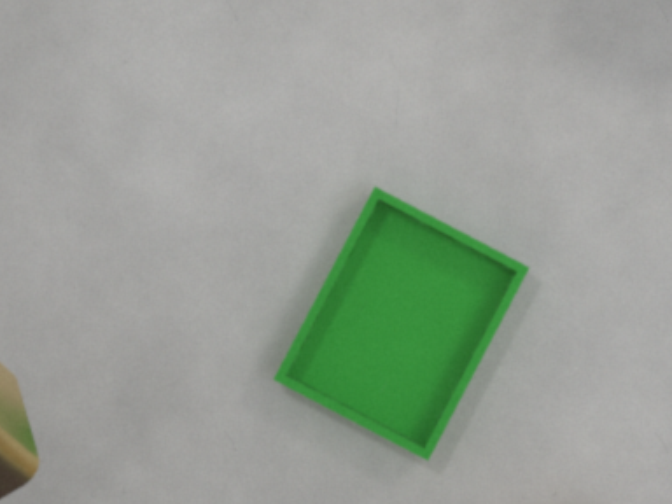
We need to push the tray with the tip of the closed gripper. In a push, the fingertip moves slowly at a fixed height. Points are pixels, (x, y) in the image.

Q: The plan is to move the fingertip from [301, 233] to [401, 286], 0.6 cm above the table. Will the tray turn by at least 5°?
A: Yes.
